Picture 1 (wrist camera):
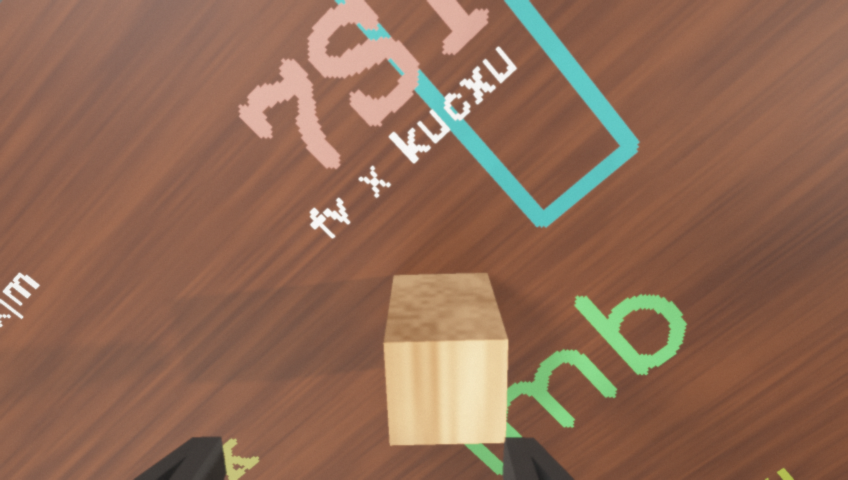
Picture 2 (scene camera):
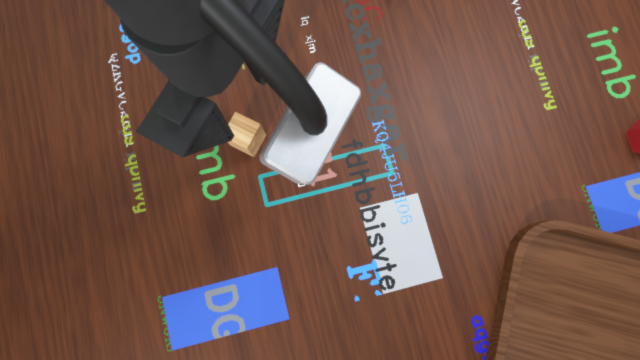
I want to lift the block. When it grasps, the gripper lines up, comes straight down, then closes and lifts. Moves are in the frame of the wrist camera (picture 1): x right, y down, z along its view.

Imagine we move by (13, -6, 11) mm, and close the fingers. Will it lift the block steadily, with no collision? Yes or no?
No

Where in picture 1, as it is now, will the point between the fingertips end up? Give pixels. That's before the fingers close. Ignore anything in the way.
(439, 397)

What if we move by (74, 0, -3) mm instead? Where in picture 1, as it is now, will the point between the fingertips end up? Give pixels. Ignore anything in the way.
(829, 463)

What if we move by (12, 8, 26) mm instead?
(433, 442)
